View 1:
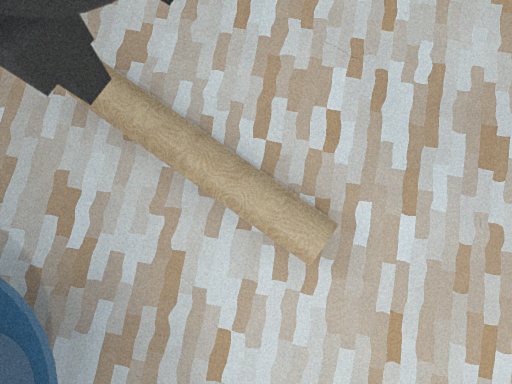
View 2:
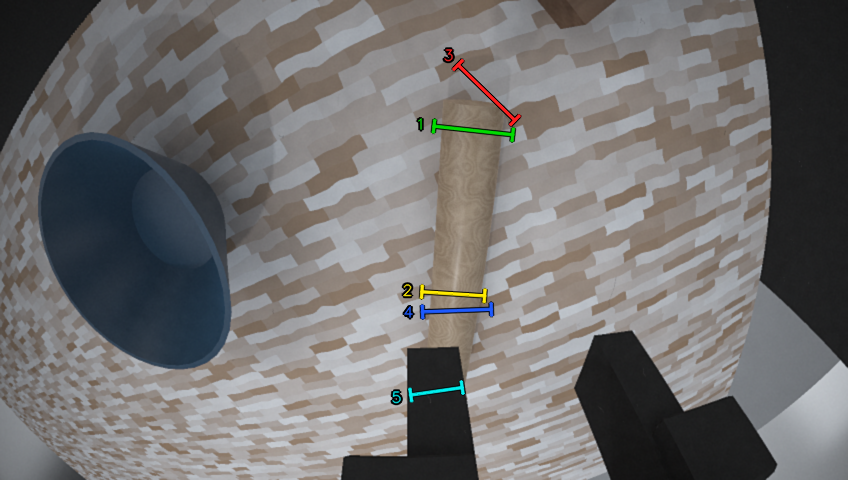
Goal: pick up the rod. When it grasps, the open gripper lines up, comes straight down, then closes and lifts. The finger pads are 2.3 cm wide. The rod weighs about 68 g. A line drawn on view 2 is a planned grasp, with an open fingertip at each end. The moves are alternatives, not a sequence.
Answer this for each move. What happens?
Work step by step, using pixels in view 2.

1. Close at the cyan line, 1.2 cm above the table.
Open fingertips: (410, 395) and (462, 387)
Way in: clear.
Between the pads: nothing. They close 0.4 cm to the side of it.
Answer: The fingers miss it, and close on air.

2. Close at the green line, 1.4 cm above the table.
Open fingertips: (434, 126) and (512, 134)
Way in: clear.
The fingers overlap it by 1.5 cm from their tips.
Width at the pads: 2.8 cm
Once gripped, the pads press on it about 5° from head-on.
Weight: about 68 g
Center of mass: (458, 268), 7.5 cm horizontally from the middle of where it's gripped
The pads can hold that.
Answer: It's held firmly, and lifts cleanly.

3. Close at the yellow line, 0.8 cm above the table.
Open fingertips: (421, 291) and (484, 295)
Way in: clear.
The fingers overlap it by 2.0 cm from their tips.
Width at the pads: 2.9 cm
Once gripped, the pads press on it head-on.
Weight: about 68 g
Center of mass: (458, 268), 2.2 cm horizontally from the middle of where it's gripped
The pads can hold that.
Answer: It's held firmly, and lifts cleanly.
